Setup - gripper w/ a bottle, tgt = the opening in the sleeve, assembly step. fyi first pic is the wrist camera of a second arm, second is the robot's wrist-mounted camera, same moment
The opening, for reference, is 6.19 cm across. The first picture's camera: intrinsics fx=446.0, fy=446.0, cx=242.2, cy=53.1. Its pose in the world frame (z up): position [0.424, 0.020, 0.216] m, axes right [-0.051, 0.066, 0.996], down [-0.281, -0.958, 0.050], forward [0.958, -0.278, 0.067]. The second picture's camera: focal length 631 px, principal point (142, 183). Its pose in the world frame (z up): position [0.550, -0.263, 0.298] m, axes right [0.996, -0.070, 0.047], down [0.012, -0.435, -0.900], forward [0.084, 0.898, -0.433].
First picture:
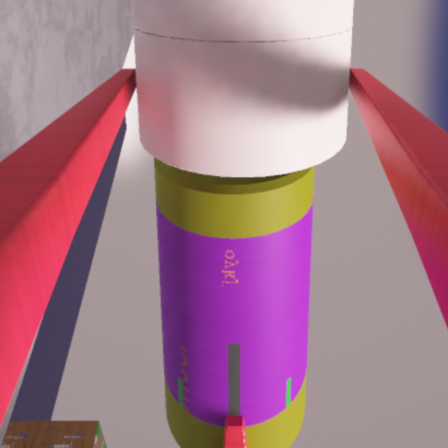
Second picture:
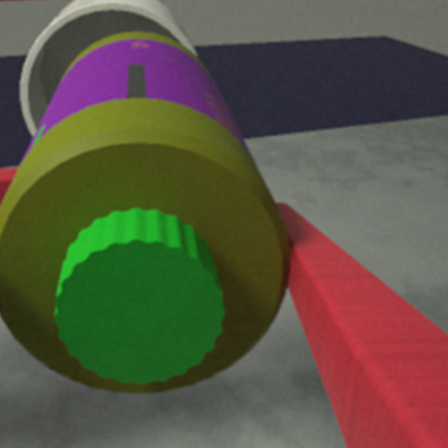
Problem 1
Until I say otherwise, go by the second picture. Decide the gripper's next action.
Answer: Shift the bottle 8.5 mm to the left and 2.8 mm toward the top of the picture. Then slide it straight in.
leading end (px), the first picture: (234, 147)
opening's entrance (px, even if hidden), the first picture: (242, 128)
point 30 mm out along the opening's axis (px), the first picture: (242, 209)
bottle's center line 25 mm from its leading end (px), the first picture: (234, 210)
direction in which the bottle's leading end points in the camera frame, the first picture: [0.00, -0.98, -0.22]
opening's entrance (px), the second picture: (113, 97)
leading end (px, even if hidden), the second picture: (137, 113)
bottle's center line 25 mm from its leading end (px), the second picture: (137, 135)
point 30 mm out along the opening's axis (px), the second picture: (110, 121)
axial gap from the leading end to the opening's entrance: 10.8 mm
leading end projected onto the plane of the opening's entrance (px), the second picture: (137, 105)
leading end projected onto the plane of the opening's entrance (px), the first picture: (234, 118)
